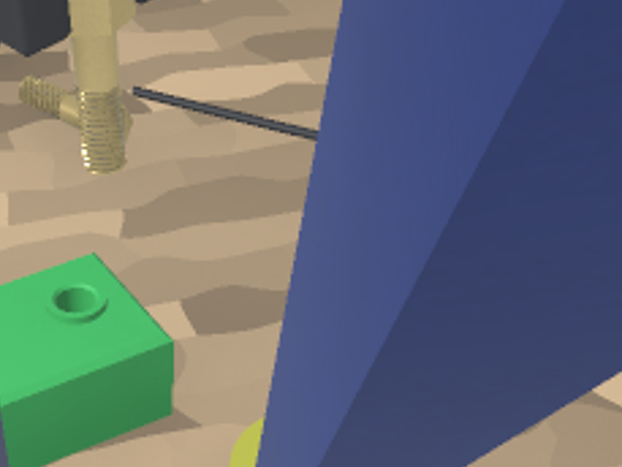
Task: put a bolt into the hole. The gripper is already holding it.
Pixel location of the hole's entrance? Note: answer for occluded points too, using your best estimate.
(75, 297)
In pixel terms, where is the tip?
(105, 164)
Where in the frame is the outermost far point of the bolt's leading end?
(104, 152)
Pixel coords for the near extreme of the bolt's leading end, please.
(106, 176)
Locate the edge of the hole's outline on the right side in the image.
(95, 296)
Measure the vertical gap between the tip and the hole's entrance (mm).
35 mm
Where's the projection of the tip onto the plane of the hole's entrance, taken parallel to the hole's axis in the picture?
(110, 314)
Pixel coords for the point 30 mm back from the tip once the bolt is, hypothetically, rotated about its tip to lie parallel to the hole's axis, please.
(99, 5)
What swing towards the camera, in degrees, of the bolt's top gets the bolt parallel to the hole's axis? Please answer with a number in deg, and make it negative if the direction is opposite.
-0.5
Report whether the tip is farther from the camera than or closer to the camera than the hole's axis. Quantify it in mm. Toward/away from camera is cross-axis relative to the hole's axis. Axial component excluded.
closer, 6 mm
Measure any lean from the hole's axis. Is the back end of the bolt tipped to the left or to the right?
left
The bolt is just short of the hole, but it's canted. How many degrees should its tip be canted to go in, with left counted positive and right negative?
+2.6°
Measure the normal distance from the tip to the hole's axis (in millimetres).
9 mm
